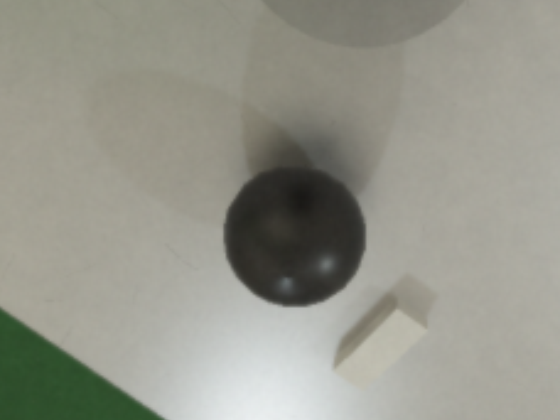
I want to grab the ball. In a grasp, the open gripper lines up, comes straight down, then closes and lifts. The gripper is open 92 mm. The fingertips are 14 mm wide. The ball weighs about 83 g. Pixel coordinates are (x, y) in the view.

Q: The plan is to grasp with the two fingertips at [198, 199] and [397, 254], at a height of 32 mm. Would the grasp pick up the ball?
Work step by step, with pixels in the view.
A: Way in: clear.
The fingers overlap it by 32 mm from their tips.
Width at the pads: 63 mm
Once gripped, the pads press on it head-on.
Weight: about 83 g
Center of mass: [295, 236], 5 mm horizontally from the middle of where it's gripped
The pads can hold that.
Answer: Yes
